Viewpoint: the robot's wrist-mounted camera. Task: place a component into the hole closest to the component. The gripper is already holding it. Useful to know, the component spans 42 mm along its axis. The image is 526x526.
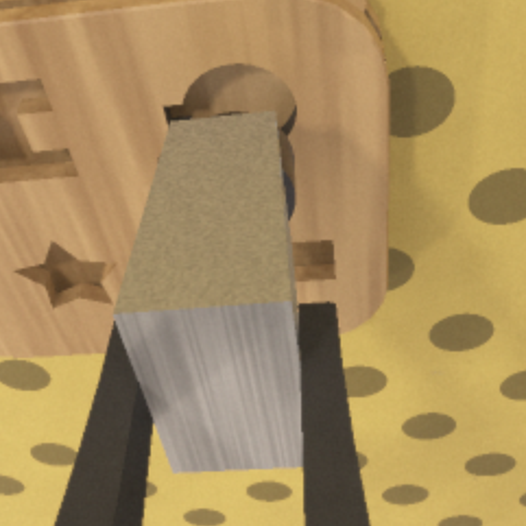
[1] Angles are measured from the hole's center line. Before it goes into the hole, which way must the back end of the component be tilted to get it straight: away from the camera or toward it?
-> The back end must be tilted 4° away from the camera.
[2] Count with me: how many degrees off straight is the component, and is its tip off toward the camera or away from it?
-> 4 degrees, away from the camera.
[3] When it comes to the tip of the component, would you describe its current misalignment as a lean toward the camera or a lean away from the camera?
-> Away
